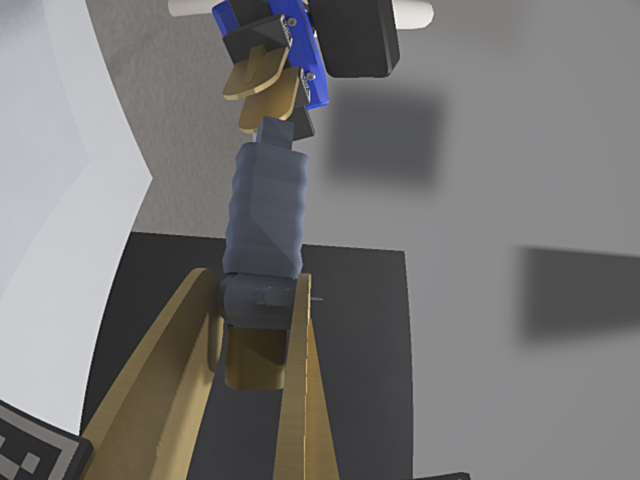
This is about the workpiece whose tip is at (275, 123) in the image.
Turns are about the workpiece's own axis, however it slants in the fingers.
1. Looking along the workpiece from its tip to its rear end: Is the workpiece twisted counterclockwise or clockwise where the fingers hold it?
counterclockwise

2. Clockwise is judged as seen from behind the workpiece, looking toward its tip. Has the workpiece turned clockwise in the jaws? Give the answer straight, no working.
yes
